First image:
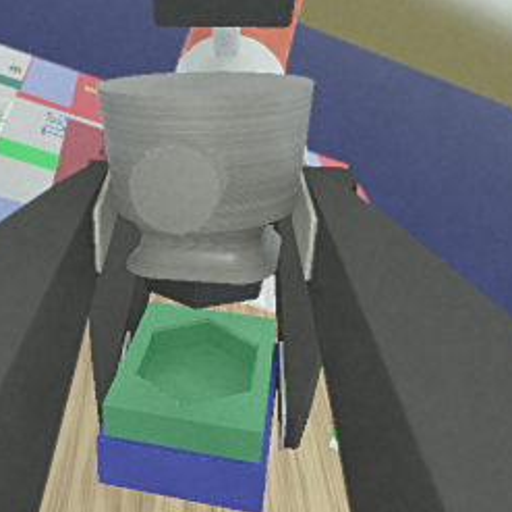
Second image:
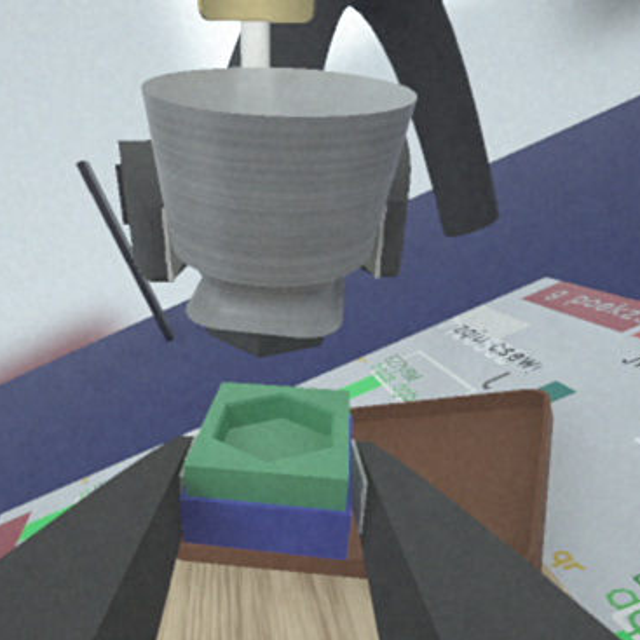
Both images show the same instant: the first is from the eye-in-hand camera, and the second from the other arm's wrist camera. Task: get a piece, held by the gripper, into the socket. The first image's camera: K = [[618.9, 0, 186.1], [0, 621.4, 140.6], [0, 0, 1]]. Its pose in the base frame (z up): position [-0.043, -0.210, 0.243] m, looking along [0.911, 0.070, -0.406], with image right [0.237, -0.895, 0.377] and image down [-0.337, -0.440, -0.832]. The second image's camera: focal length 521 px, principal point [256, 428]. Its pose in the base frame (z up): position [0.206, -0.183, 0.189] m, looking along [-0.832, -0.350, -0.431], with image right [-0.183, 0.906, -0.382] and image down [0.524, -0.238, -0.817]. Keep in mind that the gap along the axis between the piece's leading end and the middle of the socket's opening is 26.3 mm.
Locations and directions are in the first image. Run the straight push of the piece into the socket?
Not yet. Tilt the piece's back end 9 deg nearer to the camera, pivoting on its tip. Shift the piece 2 mm to the left and 4 mm further from the camera. Then guide it straight in.
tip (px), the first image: [207, 281]
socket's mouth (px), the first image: [197, 357]
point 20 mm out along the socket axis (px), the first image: [199, 294]
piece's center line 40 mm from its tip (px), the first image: [205, 121]
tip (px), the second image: [267, 324]
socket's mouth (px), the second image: [275, 423]
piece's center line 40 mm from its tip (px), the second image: [276, 143]
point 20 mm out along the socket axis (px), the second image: [276, 354]
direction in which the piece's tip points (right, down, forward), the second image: [-0.03, 0.75, 0.66]
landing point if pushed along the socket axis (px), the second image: [267, 416]
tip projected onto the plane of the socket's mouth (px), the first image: [205, 367]
